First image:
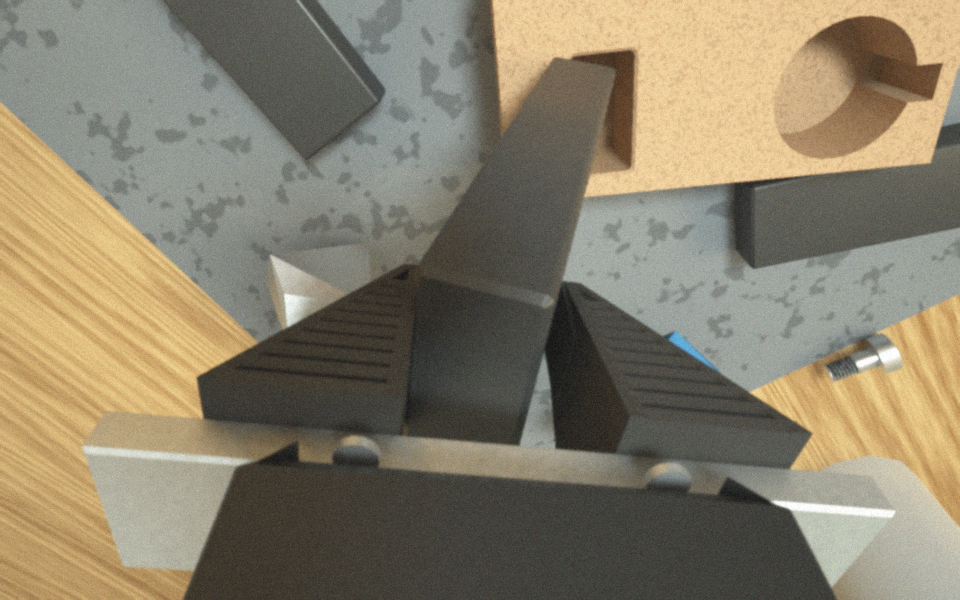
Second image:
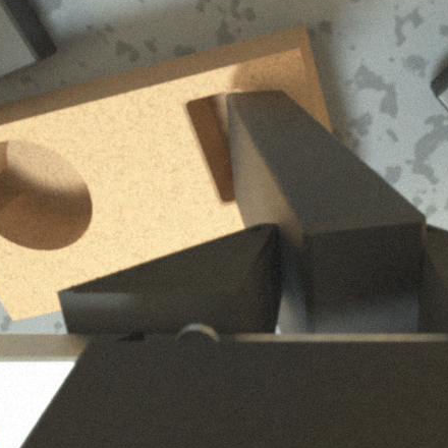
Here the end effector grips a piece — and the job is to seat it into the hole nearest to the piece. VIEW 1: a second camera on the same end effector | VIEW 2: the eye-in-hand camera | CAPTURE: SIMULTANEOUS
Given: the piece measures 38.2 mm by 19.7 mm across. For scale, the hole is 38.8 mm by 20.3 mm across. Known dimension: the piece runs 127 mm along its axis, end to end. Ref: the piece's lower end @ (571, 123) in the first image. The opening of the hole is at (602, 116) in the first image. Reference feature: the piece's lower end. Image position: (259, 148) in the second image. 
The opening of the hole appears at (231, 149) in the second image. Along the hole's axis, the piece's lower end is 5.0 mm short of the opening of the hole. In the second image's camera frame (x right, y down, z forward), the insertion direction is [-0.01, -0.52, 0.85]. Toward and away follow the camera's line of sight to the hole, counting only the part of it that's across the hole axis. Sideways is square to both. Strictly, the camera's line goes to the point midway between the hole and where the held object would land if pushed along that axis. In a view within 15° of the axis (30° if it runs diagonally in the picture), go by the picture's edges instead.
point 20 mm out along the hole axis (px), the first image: (614, 133)
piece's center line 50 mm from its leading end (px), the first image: (546, 185)
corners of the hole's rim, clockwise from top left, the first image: (569, 57), (635, 49), (632, 171), (572, 177)
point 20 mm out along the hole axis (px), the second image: (222, 170)
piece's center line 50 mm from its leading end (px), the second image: (284, 191)
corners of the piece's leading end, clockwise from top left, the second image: (228, 95), (281, 92), (287, 195), (238, 200)
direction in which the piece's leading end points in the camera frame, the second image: [-0.26, -0.42, 0.87]
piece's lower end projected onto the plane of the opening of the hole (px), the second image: (260, 143)
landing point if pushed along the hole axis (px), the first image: (569, 119)
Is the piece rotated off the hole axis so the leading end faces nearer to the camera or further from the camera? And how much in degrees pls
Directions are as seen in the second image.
further, 11°
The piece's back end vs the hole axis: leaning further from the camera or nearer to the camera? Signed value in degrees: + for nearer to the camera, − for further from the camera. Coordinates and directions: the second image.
11
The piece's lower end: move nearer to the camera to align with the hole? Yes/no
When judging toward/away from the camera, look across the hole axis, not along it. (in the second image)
no
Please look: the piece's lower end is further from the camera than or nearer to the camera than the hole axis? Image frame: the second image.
nearer
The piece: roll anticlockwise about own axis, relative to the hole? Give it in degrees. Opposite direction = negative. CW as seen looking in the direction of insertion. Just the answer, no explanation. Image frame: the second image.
-14
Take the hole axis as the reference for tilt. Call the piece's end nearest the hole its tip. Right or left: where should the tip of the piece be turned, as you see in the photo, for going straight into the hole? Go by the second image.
right
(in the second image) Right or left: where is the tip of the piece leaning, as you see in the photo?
left
